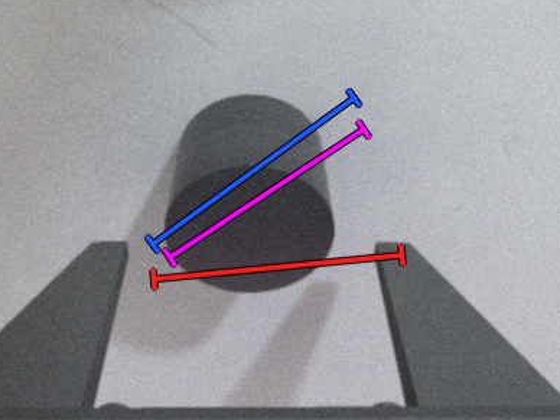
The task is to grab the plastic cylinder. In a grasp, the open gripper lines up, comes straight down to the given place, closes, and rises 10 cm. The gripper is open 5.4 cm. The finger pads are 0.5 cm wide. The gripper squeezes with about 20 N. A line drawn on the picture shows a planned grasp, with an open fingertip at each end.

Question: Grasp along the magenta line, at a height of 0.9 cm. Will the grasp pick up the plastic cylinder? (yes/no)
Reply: yes
